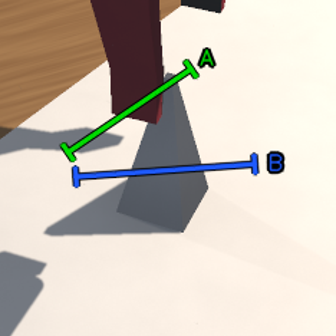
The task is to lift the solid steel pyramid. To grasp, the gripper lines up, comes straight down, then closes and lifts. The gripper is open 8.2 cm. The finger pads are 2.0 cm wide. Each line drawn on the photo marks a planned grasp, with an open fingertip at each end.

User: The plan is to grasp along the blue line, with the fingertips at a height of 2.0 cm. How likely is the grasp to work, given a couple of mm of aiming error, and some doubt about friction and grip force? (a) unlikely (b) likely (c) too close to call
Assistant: b
